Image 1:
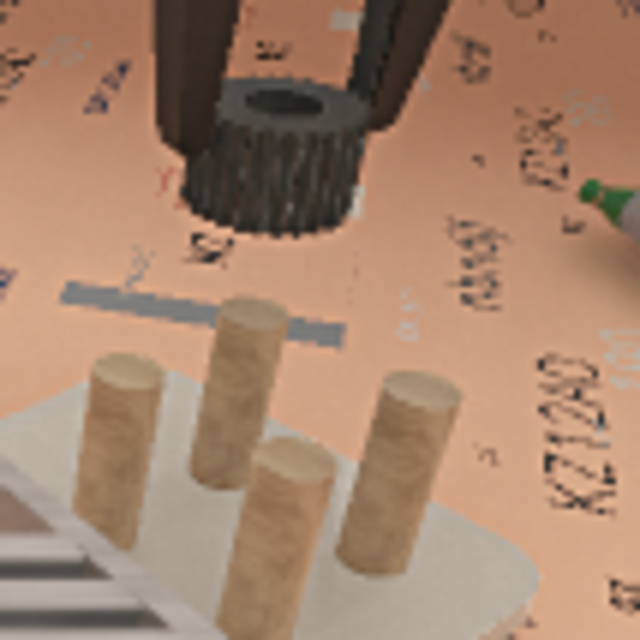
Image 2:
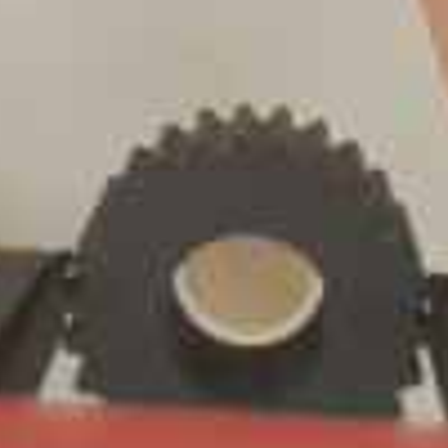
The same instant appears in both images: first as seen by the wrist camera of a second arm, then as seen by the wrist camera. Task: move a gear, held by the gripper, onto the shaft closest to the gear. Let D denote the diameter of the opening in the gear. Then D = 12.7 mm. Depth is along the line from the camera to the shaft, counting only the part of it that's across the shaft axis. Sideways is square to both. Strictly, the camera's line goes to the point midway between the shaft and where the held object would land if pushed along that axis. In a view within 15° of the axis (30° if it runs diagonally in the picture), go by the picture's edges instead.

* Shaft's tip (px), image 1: [254, 312]
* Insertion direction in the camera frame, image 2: [0.05, -0.02, 1.00]
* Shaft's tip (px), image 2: [249, 265]
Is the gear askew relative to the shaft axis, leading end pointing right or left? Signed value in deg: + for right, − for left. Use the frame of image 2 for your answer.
0
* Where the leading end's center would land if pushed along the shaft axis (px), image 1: [242, 302]
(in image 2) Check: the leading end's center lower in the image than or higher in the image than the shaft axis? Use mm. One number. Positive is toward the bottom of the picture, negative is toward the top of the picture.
-4
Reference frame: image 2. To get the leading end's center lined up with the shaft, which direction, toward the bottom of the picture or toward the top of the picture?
Down
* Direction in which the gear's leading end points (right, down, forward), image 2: [0.05, -0.02, 1.00]
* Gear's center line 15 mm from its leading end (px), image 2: [246, 312]
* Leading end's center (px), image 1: [263, 203]
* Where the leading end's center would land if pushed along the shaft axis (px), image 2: [252, 224]
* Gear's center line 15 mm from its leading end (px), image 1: [281, 118]
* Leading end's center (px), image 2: [249, 269]
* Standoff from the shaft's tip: 19 mm
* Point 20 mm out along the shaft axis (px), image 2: [246, 318]
